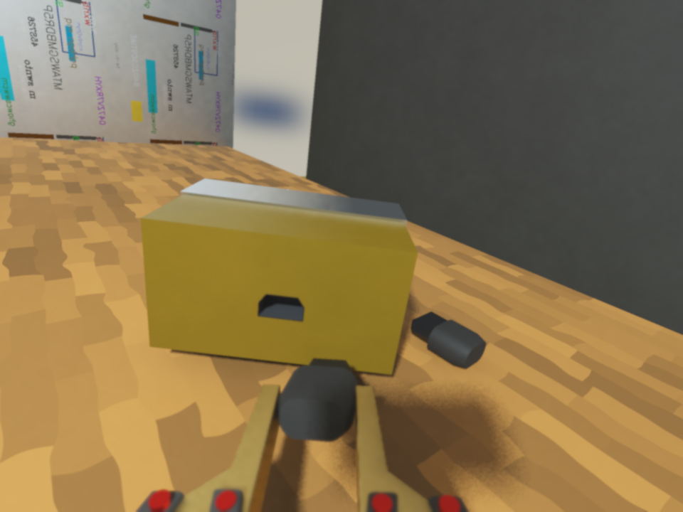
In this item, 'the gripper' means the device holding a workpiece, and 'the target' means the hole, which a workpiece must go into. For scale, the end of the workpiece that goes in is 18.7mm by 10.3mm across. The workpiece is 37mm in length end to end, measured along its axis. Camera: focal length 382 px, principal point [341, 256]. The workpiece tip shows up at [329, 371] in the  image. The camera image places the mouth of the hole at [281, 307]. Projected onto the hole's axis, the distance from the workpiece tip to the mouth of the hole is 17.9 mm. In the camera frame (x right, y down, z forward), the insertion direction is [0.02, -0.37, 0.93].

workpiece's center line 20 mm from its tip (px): [321, 394]
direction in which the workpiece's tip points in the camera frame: [0.11, -0.10, 0.99]
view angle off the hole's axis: 31 degrees
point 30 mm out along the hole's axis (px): [267, 349]
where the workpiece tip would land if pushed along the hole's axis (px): [331, 345]
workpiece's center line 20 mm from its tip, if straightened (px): [326, 408]
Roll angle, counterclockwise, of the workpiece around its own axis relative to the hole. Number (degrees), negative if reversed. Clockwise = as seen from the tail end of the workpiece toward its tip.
7
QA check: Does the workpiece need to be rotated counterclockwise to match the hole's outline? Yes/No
No
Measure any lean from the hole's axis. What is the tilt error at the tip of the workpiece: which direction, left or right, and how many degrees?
Right, 8°
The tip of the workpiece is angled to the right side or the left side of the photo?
It is angled to the right side.
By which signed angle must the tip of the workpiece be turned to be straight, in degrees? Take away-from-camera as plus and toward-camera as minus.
-15°
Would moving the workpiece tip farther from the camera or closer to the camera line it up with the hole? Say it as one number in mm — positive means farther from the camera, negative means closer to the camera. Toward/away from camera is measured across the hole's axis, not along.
-14
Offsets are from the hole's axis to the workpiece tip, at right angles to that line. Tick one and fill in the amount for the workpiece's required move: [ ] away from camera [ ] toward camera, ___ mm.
Toward camera, 14 mm
